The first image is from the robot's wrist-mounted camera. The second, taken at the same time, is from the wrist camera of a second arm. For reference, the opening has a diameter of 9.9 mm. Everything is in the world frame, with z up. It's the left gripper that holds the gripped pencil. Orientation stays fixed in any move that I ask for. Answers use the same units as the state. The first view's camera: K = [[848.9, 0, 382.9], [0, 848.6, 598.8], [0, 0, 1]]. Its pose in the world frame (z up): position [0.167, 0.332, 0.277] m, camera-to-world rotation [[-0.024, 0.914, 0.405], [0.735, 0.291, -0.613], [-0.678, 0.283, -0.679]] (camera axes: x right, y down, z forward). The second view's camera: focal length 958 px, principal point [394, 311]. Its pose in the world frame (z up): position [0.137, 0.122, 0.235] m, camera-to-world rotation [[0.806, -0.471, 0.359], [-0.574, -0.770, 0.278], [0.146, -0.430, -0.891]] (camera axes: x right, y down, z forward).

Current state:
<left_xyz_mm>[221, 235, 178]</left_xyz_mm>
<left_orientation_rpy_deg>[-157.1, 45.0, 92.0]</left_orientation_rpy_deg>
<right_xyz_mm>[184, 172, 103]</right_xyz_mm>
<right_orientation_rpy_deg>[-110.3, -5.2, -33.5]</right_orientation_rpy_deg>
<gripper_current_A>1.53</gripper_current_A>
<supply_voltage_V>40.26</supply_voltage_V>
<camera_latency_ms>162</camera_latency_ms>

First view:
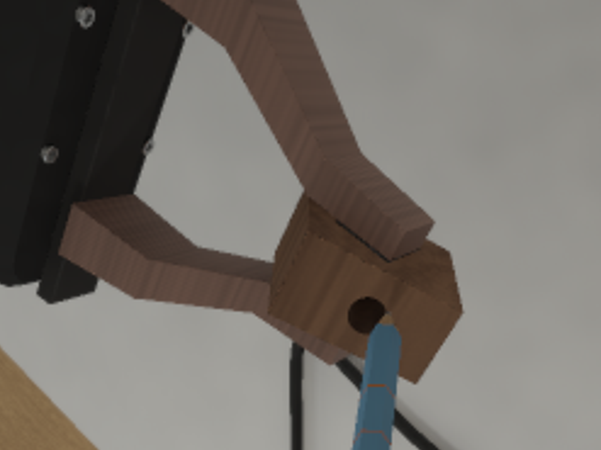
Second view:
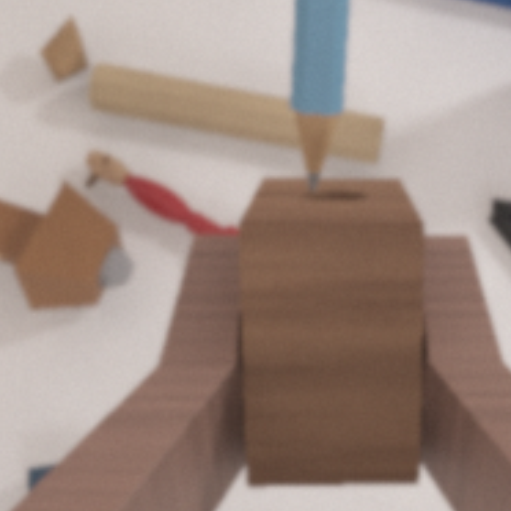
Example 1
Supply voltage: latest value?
40.26 V
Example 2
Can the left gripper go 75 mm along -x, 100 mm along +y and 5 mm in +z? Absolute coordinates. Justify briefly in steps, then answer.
Now at [221, 235, 178]
Move by [-75, 100, 5]
x: 221 - 75 = 146
y: 235 + 100 = 335
z: 178 + 5 = 183
Answer: [146, 335, 183]
